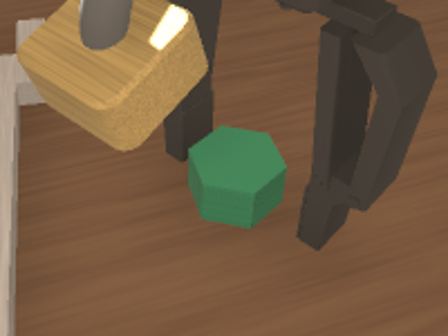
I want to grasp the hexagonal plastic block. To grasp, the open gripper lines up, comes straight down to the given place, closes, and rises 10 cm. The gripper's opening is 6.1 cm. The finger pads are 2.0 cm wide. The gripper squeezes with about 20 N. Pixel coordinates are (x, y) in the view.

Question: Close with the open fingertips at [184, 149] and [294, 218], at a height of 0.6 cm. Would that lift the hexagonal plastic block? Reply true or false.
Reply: true
